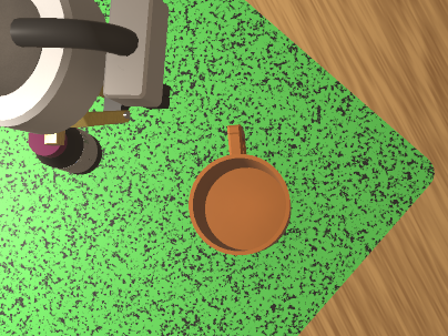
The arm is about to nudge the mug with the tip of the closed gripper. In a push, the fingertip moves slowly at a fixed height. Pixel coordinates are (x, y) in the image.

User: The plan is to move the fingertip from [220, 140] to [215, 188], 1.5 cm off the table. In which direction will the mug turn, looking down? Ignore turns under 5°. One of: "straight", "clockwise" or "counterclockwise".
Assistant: counterclockwise
